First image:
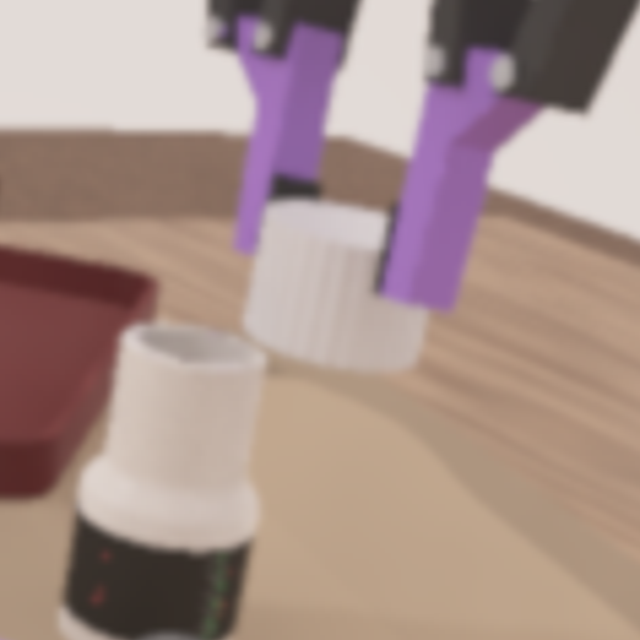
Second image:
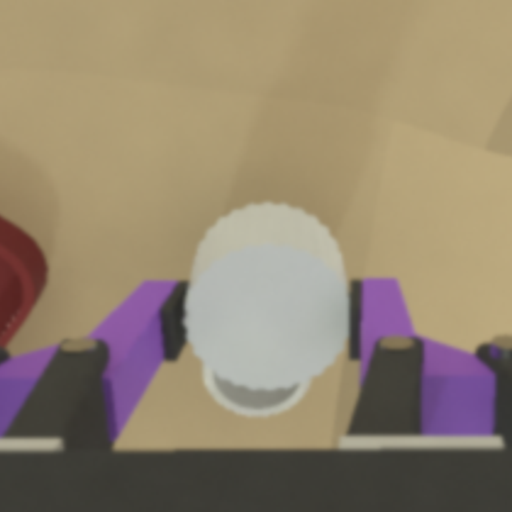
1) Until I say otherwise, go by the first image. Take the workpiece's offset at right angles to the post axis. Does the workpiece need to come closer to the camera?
Yes.

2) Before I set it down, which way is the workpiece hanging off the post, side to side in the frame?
Right
